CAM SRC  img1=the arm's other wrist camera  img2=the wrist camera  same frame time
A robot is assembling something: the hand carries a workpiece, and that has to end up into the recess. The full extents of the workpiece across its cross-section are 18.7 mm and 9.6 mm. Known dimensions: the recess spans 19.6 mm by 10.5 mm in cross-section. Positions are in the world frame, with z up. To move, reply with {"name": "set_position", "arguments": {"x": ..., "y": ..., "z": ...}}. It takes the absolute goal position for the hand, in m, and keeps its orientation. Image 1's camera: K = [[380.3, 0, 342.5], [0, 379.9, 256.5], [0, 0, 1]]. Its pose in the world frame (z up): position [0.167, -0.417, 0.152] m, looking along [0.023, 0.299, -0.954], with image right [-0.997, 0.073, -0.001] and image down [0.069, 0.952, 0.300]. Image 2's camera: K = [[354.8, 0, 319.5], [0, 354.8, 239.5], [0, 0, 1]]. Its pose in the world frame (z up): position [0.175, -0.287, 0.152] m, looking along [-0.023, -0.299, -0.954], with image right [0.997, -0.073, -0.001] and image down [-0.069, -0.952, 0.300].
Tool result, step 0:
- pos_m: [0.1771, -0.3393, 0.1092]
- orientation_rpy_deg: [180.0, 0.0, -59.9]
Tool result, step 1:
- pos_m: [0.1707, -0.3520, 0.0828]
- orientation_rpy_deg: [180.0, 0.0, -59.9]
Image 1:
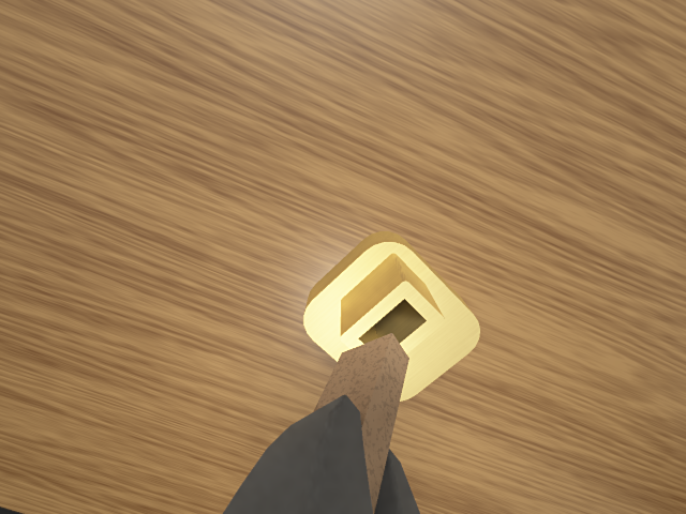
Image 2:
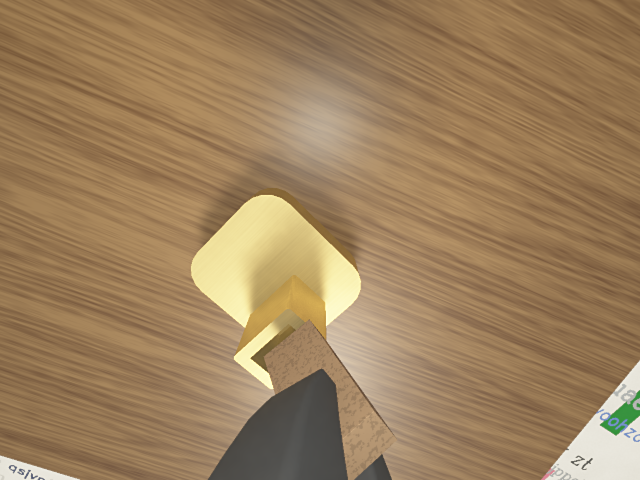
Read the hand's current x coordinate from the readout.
0.1707

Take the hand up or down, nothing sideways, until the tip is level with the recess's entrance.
{"name": "set_position", "arguments": {"x": 0.1707, "y": -0.3520, "z": 0.0768}}

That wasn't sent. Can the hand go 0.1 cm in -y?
{"name": "set_position", "arguments": {"x": 0.1707, "y": -0.3530, "z": 0.0828}}

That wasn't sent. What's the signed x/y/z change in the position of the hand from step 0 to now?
[-0.0064, -0.0127, -0.0264]
